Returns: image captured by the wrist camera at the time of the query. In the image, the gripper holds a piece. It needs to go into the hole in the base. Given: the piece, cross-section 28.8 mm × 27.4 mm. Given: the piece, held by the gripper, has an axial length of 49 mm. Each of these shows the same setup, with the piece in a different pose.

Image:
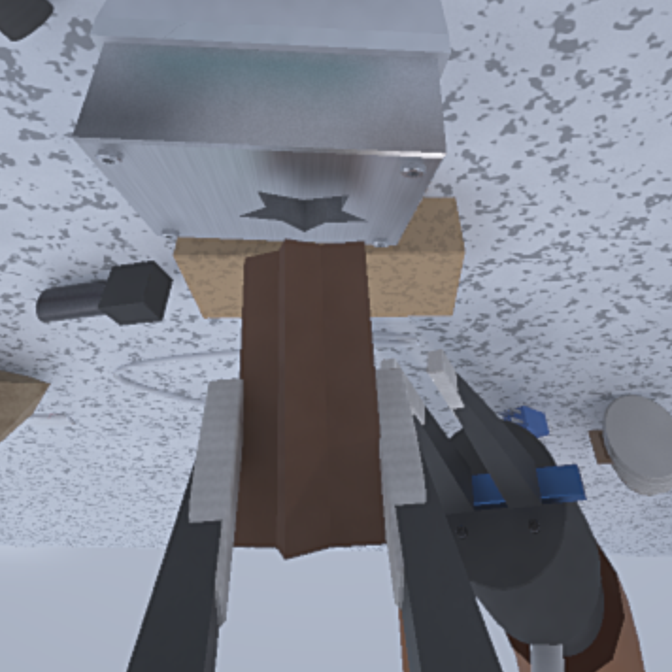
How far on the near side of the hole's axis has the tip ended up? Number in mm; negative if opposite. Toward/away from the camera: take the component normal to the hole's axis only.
-0.9

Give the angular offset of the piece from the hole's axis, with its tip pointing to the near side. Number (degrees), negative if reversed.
0

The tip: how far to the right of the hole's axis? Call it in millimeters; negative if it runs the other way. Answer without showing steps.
2.1

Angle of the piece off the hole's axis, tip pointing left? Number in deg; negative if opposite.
5

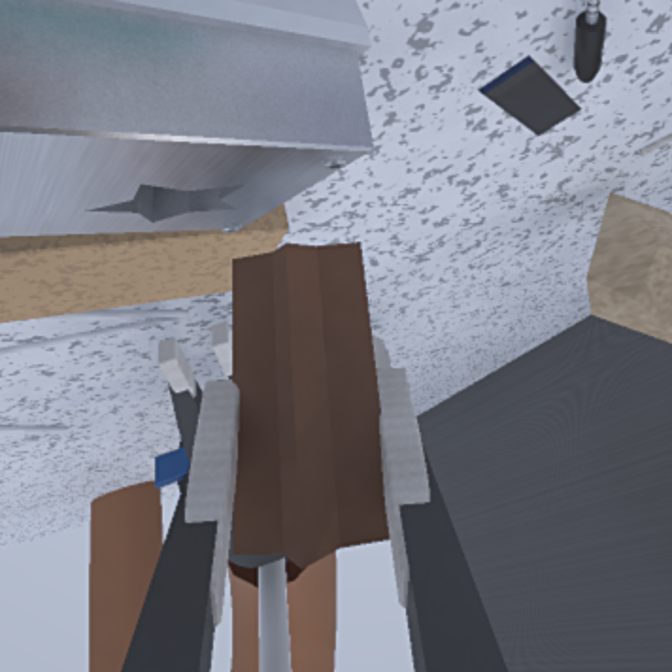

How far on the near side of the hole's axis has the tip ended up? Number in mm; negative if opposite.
-10.5

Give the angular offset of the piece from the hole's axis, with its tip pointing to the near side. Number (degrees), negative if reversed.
-1

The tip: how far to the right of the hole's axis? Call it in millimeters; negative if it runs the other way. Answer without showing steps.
26.6

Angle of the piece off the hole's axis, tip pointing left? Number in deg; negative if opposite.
-2

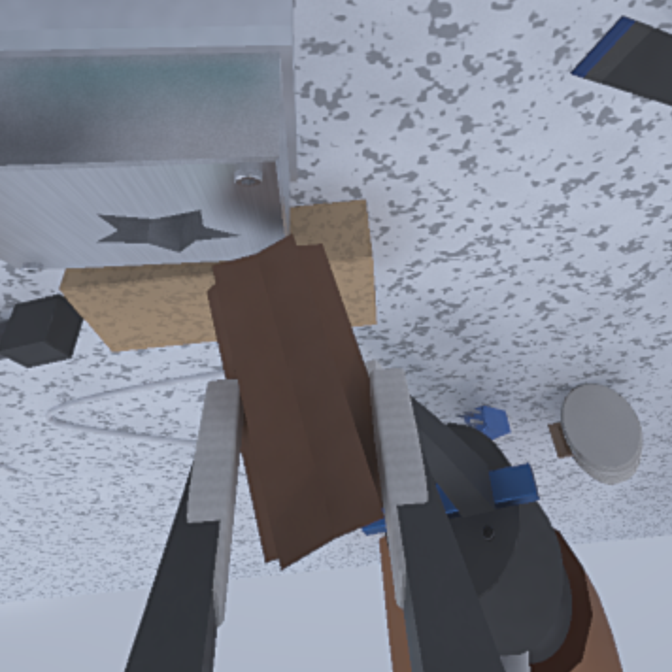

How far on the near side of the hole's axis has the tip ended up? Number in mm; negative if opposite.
-5.9

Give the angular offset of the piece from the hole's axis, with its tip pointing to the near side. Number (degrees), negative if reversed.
-4

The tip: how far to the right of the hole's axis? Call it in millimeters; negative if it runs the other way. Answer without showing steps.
21.9

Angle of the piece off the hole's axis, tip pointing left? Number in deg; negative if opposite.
17

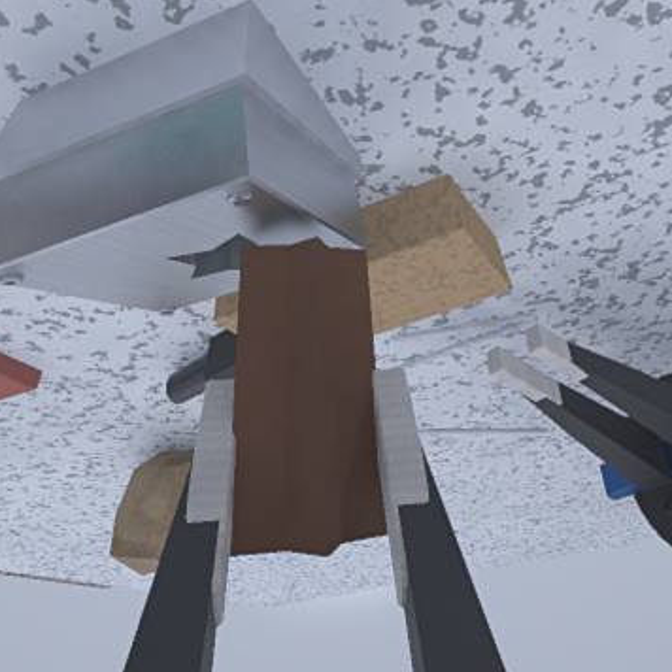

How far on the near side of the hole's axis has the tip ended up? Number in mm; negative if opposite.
11.9

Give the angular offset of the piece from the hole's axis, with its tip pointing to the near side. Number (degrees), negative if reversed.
3

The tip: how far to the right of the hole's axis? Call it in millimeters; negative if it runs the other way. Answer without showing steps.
16.0

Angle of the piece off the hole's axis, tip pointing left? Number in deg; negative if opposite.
-6
